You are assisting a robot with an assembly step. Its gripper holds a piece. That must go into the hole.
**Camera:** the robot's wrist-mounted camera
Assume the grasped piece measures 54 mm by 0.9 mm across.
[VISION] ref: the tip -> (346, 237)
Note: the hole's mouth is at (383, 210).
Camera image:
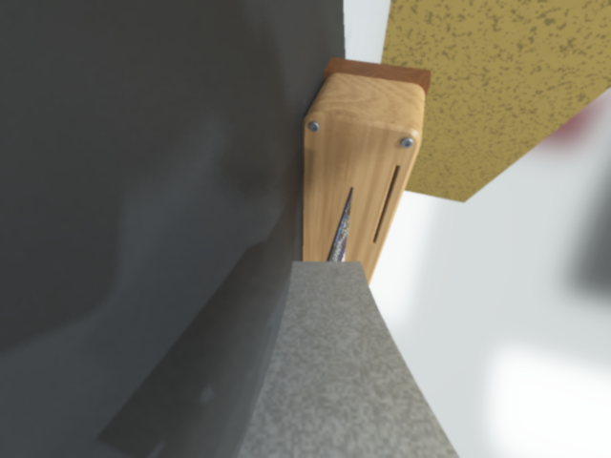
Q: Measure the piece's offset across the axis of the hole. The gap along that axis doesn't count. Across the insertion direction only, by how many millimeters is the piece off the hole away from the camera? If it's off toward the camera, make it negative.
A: -1.9 mm
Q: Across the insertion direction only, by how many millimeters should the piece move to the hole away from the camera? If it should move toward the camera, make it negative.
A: +1.9 mm
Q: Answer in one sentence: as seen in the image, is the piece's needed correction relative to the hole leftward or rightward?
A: Its needed correction is rightward.
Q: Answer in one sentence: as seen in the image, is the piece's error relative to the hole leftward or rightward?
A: Its error is leftward.
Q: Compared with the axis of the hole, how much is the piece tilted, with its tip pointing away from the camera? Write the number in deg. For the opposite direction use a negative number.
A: 8
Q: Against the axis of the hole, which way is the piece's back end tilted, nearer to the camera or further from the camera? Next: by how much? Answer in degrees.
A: 8° nearer
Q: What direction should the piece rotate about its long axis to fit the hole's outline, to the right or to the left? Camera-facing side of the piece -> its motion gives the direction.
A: right
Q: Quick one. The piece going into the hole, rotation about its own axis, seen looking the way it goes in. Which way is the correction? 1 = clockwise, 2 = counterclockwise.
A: 1
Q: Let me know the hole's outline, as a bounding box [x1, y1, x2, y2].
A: [372, 168, 398, 242]
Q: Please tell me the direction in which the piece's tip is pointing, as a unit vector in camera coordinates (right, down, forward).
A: [0.29, -0.64, 0.71]
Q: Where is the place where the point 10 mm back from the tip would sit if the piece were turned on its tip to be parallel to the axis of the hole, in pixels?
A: (341, 254)
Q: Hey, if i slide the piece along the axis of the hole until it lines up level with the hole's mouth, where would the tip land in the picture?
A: (355, 201)
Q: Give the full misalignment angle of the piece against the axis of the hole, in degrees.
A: 8
